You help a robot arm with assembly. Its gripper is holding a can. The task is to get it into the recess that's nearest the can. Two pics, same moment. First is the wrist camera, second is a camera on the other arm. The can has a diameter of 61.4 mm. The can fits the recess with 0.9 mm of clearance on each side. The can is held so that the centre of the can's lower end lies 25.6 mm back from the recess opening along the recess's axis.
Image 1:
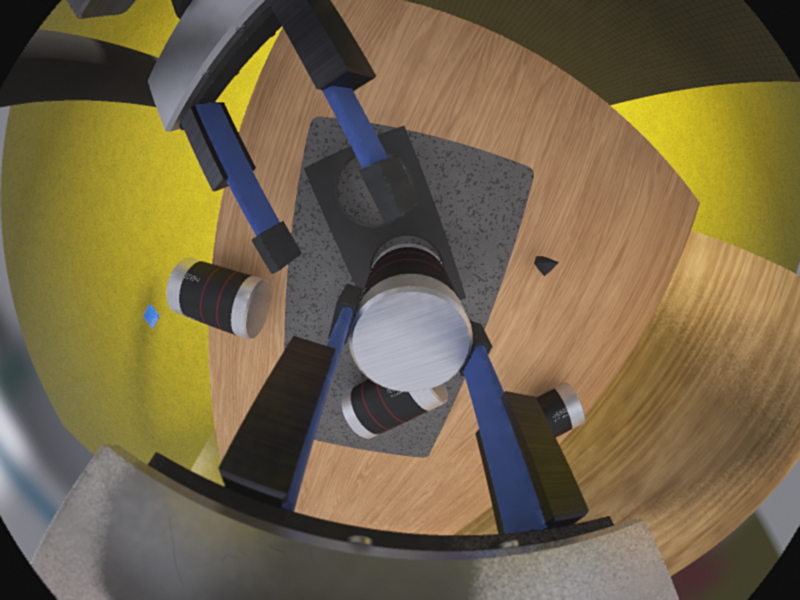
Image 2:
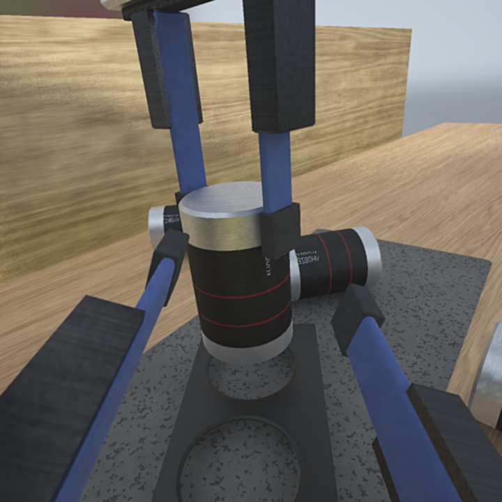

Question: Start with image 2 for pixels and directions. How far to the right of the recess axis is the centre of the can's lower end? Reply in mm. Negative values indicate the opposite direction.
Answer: +0.1

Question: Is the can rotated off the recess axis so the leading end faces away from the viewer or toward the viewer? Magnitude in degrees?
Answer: 0°

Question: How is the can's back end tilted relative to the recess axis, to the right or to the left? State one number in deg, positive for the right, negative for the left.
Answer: 0
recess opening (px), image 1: [407, 270]
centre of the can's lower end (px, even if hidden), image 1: [407, 280]
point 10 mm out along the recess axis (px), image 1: [407, 274]
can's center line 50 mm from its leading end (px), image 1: [409, 305]
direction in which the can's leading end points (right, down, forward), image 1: [0.00, -0.39, 0.92]
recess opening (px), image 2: [251, 363]
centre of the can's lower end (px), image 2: [248, 334]
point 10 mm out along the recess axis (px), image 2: [250, 352]
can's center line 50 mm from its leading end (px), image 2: [241, 271]
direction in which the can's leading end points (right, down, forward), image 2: [0.08, 0.89, 0.45]
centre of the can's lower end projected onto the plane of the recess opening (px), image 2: [251, 362]
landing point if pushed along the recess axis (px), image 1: [407, 271]
